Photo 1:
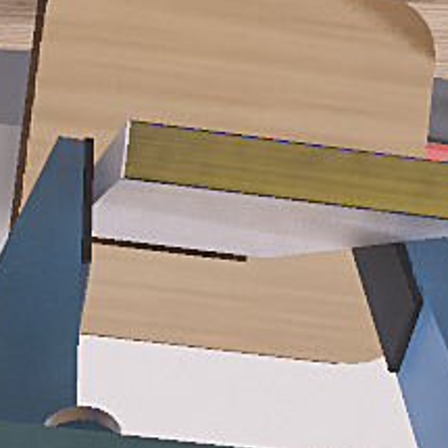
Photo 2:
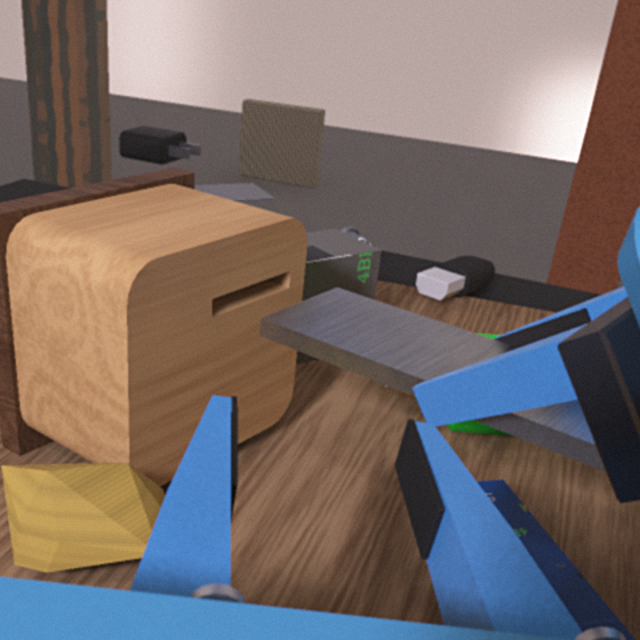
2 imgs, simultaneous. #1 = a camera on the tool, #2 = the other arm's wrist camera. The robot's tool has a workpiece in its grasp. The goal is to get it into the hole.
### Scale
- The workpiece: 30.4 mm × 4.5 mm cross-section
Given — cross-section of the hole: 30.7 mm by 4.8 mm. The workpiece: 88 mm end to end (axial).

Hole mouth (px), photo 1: [154, 235]
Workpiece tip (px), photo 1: [166, 230]
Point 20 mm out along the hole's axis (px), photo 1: [171, 229]
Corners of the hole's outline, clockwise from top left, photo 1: [61, 209], [249, 232], [246, 262], [58, 239]
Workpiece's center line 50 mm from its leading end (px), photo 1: [229, 207]
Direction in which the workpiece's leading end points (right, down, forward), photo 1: [-0.09, 0.06, 0.99]
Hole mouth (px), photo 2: [252, 293]
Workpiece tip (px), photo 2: [299, 310]
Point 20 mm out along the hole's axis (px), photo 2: [315, 315]
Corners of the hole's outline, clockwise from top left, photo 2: [212, 298], [290, 270], [289, 287], [211, 317]
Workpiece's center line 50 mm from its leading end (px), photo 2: [484, 377]
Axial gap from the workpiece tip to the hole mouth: 15.0 mm
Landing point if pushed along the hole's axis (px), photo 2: [252, 293]
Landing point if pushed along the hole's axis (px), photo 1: [154, 234]
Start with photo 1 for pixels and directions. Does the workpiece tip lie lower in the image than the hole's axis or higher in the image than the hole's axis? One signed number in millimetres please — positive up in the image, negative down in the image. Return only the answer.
0.2
